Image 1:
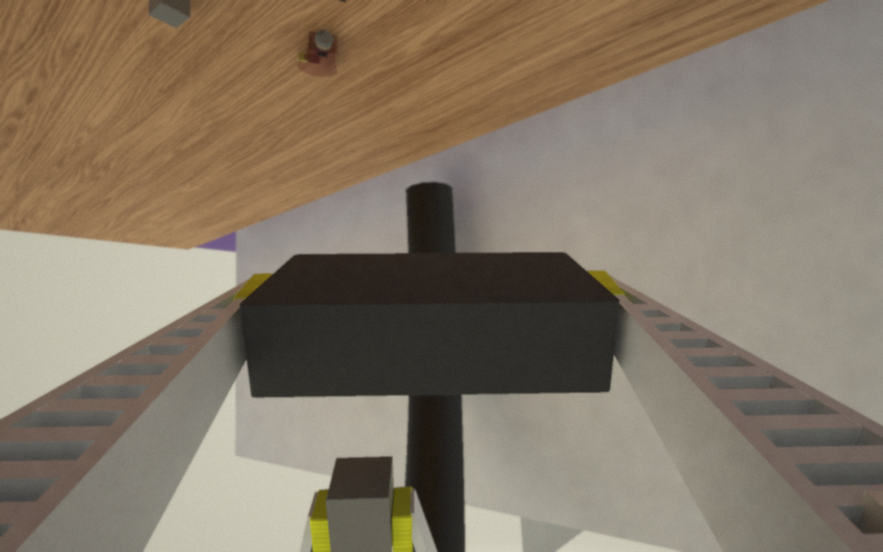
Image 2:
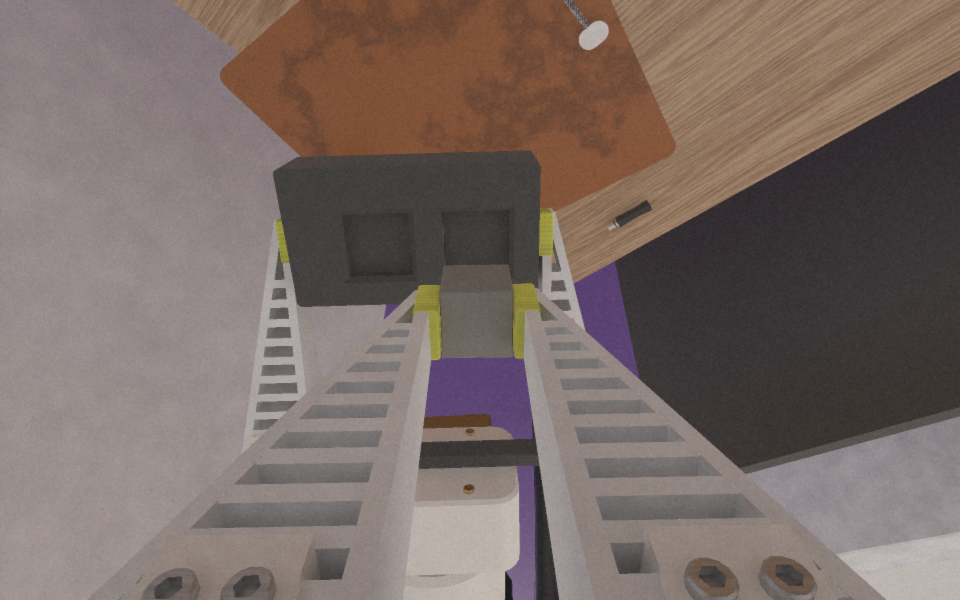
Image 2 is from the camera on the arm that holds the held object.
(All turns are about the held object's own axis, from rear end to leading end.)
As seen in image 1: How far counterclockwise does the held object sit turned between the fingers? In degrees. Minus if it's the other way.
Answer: 0

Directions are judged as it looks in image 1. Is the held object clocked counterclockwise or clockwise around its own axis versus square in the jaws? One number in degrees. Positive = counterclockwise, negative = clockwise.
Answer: 0

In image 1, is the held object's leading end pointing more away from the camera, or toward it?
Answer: Toward
